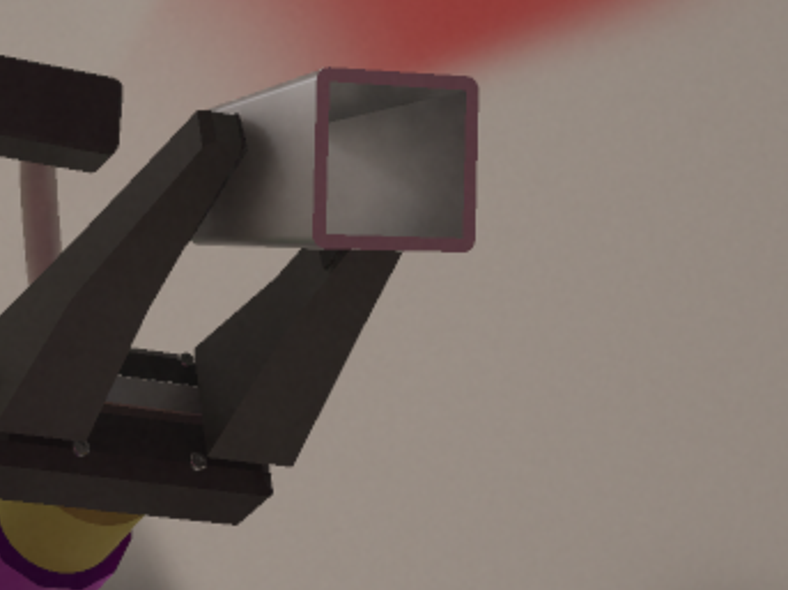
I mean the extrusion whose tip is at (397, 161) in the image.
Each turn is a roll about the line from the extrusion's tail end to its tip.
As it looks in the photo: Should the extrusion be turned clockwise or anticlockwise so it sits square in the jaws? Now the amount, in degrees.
Clockwise, 8 degrees

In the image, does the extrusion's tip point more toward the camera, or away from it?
Toward
